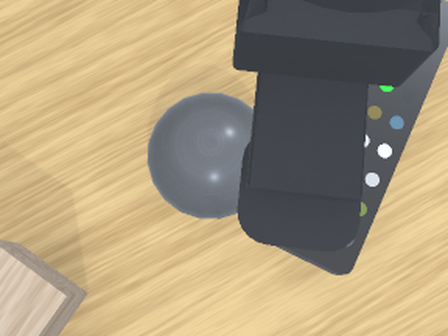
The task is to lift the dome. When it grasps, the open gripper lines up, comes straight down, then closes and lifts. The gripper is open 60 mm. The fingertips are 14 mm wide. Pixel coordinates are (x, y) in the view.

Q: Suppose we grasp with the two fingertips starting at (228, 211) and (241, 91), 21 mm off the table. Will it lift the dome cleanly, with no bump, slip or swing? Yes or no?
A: No
